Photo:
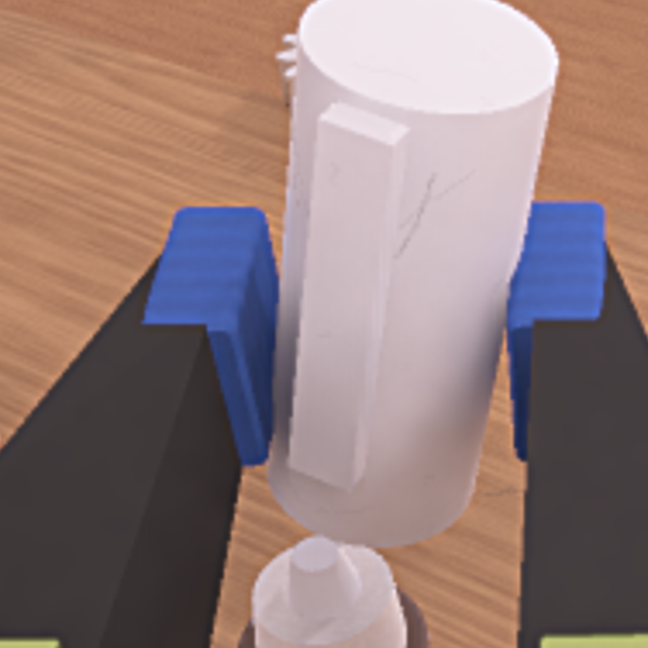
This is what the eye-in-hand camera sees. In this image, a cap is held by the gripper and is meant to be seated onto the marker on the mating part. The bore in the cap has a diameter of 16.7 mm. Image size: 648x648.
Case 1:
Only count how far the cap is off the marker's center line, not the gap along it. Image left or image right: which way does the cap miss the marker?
Image right
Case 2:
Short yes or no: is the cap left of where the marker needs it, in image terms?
No
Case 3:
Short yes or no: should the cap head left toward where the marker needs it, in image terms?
Yes
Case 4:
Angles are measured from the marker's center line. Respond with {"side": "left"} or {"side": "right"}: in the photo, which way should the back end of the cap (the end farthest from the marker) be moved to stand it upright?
{"side": "left"}
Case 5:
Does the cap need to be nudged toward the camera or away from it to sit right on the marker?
Away from it
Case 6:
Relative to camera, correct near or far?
Far
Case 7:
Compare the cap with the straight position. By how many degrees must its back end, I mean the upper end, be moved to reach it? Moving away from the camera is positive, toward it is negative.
+2.9°
